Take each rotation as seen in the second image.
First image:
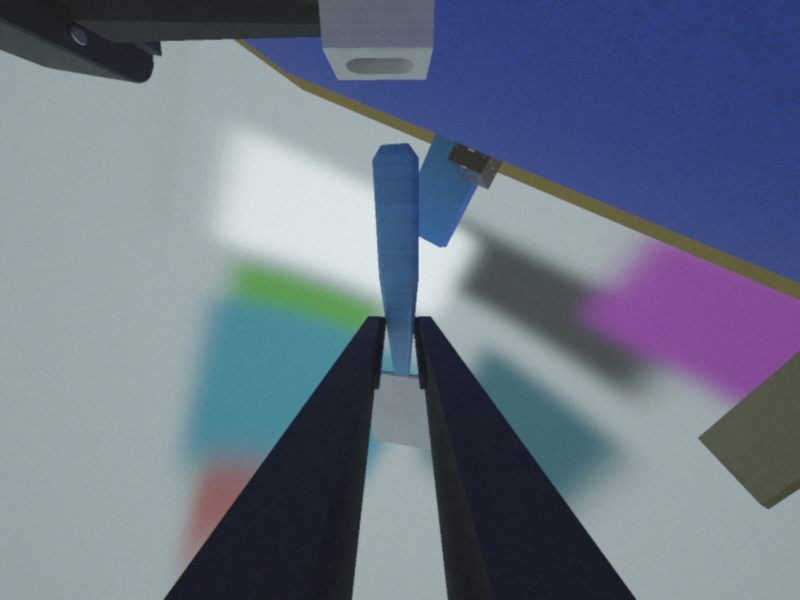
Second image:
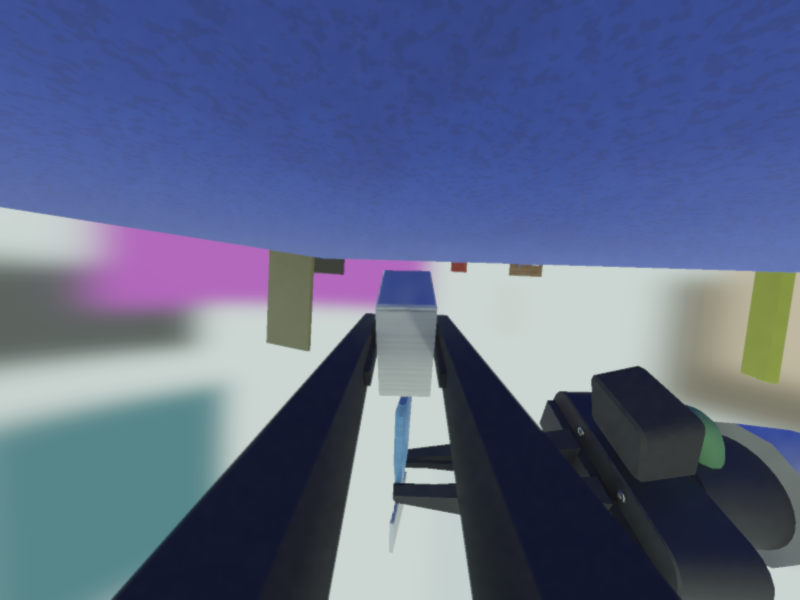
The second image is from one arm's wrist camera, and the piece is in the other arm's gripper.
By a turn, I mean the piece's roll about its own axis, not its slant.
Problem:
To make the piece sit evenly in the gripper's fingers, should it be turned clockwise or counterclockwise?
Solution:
Counterclockwise

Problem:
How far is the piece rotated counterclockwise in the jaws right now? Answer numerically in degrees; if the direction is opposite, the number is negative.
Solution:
-13.7
